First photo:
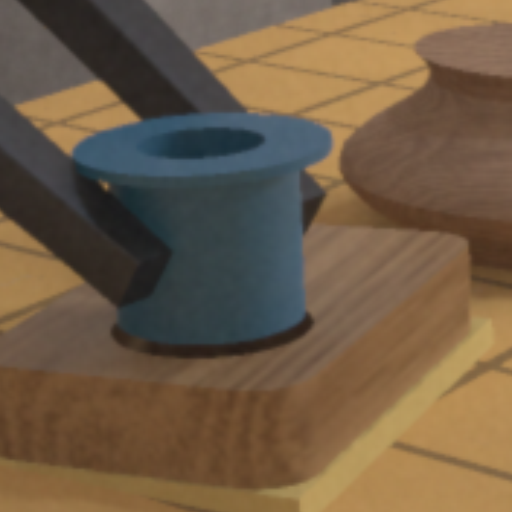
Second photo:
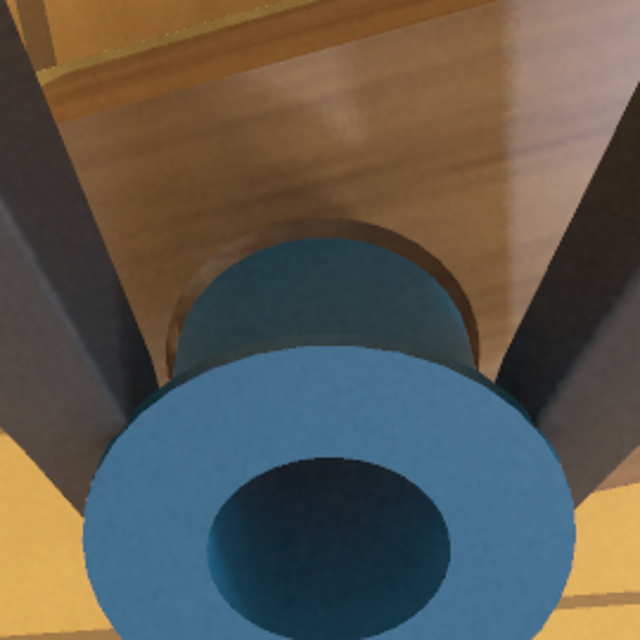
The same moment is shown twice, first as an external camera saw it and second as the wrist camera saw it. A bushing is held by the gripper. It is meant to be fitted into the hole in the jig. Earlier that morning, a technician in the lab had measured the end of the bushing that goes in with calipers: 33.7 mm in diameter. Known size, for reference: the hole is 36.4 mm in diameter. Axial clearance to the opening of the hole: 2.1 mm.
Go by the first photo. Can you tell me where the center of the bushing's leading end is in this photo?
[210, 314]

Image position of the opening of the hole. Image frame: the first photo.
[211, 325]

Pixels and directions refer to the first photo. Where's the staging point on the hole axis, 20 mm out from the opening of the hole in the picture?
[205, 219]

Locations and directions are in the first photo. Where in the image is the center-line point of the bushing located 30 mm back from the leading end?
[201, 153]

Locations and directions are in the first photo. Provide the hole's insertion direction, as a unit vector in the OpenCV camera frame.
[0.09, 0.95, 0.29]

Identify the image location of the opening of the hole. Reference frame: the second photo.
[322, 360]

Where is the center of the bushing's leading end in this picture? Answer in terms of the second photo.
[323, 370]

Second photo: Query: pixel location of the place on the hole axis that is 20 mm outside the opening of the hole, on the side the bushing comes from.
[326, 464]

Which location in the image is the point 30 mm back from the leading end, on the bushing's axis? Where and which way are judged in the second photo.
[328, 542]

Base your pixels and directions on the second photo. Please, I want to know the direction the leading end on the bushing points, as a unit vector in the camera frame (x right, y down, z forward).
[0.01, -0.55, 0.84]

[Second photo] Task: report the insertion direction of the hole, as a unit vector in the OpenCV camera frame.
[0.00, -0.54, 0.84]

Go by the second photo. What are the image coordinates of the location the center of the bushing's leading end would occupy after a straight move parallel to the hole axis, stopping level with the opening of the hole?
[322, 360]

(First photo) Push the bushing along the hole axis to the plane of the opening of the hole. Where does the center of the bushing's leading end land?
[211, 325]
